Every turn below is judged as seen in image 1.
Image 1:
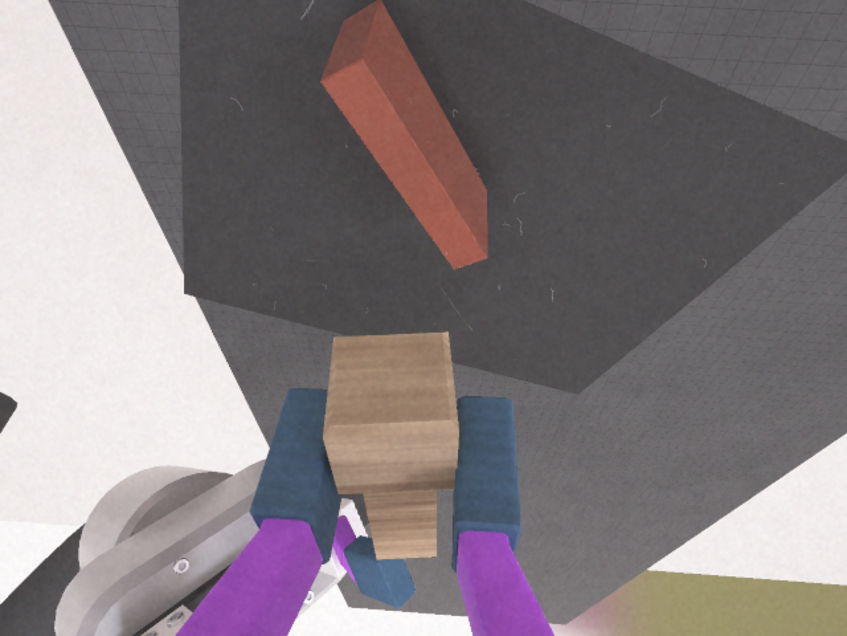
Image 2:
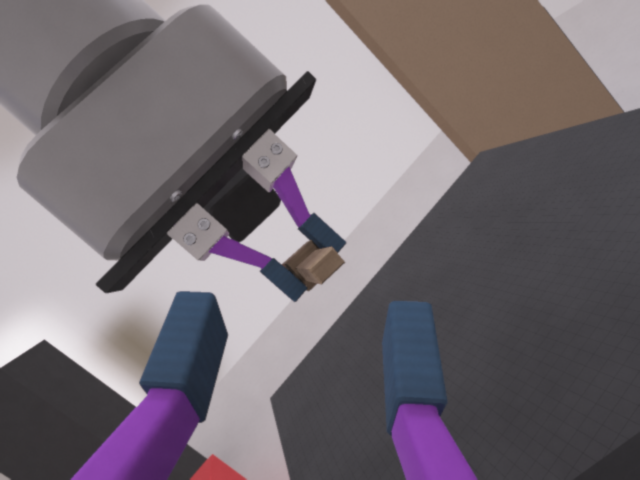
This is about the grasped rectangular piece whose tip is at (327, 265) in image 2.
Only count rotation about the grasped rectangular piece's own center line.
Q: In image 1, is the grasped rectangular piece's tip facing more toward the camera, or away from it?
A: Away
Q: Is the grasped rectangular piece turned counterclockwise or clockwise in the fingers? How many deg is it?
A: Counterclockwise, 6°
